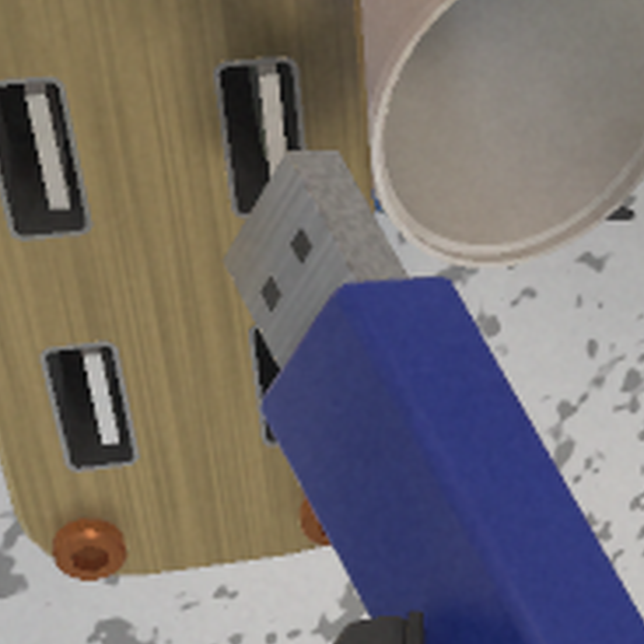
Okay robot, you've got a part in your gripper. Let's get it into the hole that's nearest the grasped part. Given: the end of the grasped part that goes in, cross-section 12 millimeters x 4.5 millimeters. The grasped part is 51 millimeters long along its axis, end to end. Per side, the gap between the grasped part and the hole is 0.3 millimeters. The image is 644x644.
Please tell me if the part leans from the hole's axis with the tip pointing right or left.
left
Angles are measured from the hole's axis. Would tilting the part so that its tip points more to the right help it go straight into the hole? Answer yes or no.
yes
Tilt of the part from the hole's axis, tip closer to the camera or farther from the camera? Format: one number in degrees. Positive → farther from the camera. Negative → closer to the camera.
-22
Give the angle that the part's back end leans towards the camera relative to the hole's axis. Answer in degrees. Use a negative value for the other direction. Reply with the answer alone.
-22
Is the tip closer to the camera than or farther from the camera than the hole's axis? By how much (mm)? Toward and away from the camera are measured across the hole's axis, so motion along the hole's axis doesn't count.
0 mm
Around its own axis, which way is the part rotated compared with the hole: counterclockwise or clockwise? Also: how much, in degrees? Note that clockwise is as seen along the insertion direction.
clockwise, 25 degrees
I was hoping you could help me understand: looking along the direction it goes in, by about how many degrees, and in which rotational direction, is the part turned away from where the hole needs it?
25° clockwise
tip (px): [277, 204]
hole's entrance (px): [263, 140]
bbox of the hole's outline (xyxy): [218, 60, 305, 214]
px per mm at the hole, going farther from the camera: 11.7
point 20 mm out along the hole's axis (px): [300, 309]
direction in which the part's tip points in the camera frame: [-0.48, -0.85, 0.23]
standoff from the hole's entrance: 8 mm
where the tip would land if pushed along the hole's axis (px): [263, 140]
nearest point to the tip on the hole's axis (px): [277, 204]
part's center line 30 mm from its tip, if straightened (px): [341, 493]
